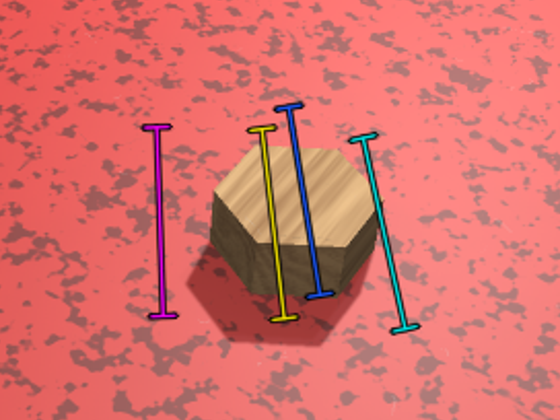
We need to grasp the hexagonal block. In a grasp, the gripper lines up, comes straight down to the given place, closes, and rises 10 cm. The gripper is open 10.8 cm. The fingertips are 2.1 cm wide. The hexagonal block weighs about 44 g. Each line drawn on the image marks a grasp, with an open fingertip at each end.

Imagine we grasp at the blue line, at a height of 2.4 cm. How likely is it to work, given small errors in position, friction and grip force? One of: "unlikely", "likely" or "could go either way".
likely
